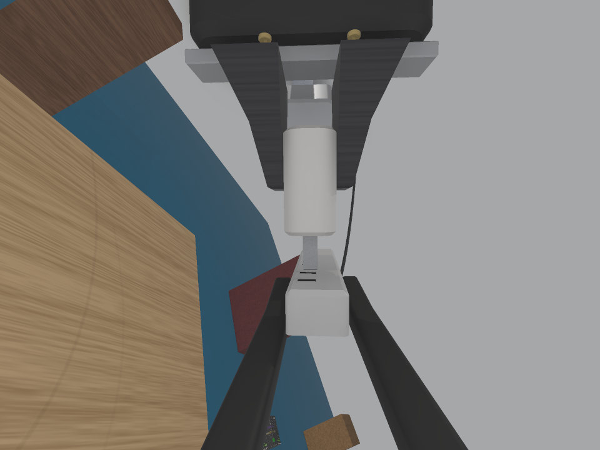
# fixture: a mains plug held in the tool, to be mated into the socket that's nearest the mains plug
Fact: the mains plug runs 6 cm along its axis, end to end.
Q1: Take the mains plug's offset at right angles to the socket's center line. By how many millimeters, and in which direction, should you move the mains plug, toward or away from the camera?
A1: 4.8 mm toward the camera
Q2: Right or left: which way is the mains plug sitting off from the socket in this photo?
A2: right
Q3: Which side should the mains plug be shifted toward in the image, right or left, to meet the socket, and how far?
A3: Left, 1.4 mm
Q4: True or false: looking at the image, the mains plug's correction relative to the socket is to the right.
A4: False
